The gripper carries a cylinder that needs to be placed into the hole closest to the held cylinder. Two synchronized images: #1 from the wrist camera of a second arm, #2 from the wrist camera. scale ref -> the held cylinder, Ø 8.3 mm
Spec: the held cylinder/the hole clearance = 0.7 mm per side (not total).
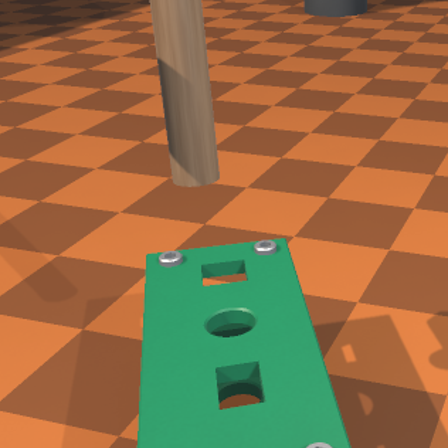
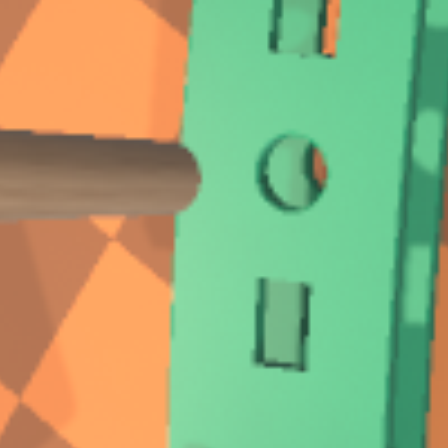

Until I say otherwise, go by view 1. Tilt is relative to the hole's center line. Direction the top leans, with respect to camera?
Away from the camera.

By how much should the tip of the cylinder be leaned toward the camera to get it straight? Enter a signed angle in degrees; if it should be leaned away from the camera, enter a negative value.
-4°

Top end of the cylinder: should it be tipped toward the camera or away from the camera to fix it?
toward

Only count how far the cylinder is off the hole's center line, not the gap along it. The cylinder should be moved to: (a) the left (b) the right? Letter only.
b
